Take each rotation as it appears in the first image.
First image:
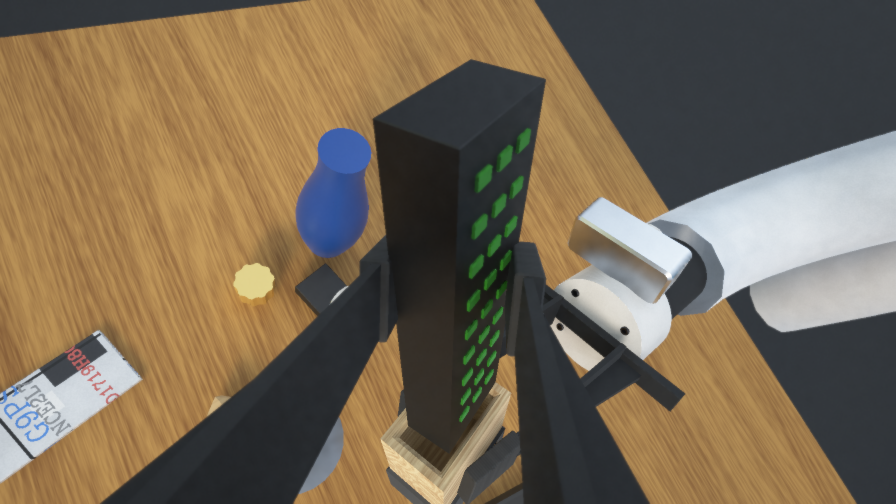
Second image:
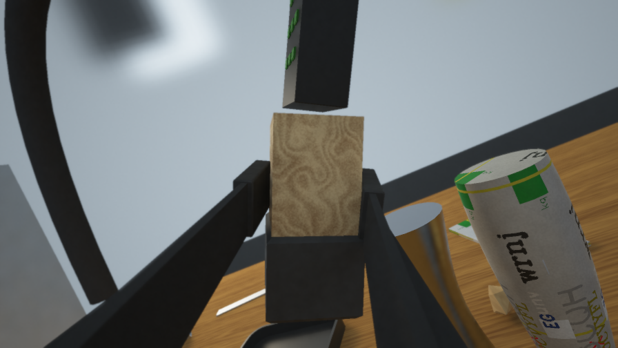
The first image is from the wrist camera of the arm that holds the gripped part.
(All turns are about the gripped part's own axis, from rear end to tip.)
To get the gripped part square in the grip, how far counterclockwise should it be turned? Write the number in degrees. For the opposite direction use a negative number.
26

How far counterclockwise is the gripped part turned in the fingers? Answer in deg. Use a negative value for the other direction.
-26
